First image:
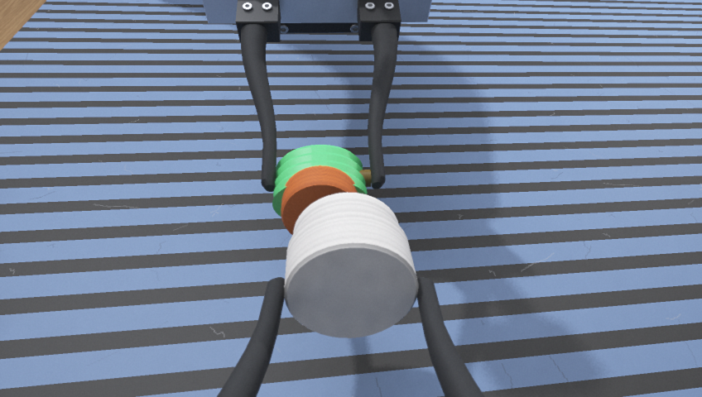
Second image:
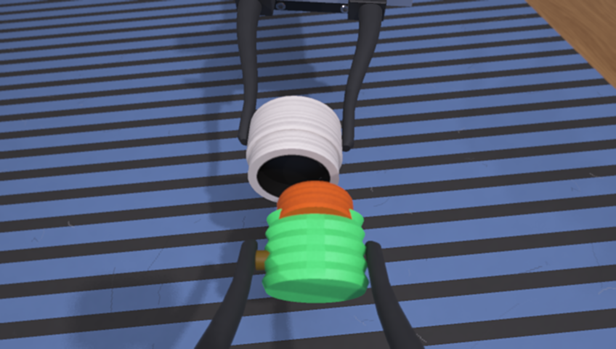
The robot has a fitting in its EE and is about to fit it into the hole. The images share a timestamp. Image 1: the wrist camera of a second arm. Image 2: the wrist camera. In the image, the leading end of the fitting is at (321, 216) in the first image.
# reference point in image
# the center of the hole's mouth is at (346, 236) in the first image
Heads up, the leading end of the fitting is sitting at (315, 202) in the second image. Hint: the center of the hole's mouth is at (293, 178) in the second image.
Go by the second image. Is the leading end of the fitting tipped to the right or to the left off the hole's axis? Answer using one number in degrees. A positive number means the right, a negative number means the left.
0
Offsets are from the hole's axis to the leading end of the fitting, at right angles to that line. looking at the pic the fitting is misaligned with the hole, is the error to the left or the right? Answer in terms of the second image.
to the right
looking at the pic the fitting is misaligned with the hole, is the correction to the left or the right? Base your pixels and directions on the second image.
to the left
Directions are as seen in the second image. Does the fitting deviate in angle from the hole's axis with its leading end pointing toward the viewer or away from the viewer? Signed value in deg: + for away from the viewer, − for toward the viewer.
0
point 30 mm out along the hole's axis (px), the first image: (342, 180)
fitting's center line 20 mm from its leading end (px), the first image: (320, 181)
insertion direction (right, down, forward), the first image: [0.06, 0.58, -0.82]
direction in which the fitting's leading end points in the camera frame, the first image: [0.07, 0.57, -0.82]
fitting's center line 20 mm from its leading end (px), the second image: (315, 257)
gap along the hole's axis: 1.0 cm
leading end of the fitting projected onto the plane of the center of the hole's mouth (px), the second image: (315, 179)
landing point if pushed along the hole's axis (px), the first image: (321, 236)
